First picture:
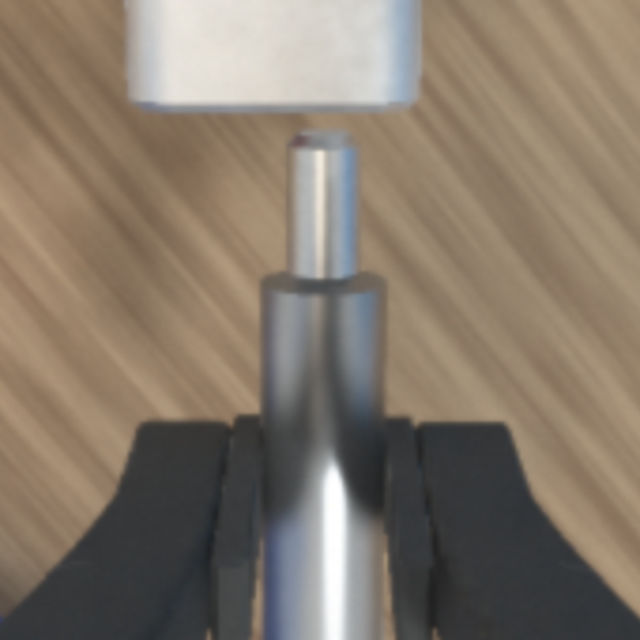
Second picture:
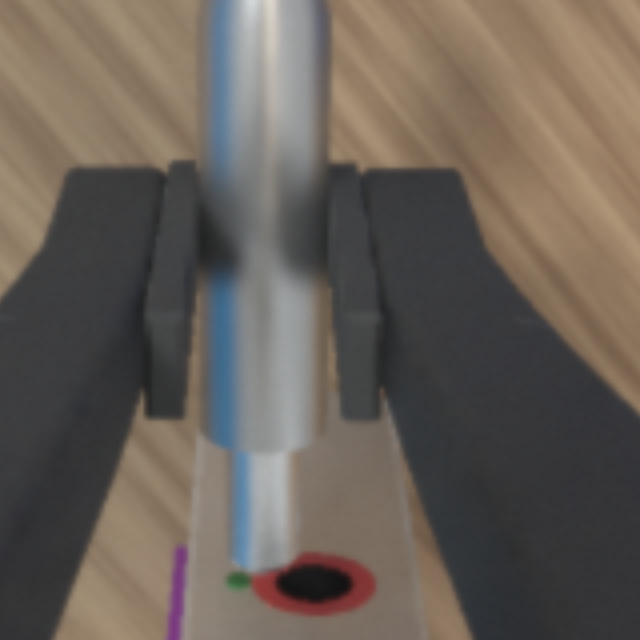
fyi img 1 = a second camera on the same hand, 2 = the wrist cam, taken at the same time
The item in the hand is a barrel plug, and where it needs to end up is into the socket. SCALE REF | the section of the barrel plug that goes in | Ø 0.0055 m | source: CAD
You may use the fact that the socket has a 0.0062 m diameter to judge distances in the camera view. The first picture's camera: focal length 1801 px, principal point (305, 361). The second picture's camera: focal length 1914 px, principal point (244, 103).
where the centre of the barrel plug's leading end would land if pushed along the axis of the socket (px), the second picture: (262, 607)
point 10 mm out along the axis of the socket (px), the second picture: (315, 465)
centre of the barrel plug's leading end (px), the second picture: (262, 560)
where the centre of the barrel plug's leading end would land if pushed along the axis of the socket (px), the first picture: (324, 78)
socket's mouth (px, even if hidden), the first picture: (269, 72)
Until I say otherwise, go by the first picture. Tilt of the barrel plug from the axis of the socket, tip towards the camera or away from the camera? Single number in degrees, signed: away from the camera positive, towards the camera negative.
0
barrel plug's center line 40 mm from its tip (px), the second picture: (264, 43)
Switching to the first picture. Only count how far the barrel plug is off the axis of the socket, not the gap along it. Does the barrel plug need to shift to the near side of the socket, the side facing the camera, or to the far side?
far
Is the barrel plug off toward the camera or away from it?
toward
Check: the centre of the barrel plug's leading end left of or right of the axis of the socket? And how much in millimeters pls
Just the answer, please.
right, 4.0 mm
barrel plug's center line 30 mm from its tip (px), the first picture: (322, 523)
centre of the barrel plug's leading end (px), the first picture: (324, 132)
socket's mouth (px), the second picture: (314, 583)
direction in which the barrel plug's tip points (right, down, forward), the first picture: [0.00, -0.96, -0.26]
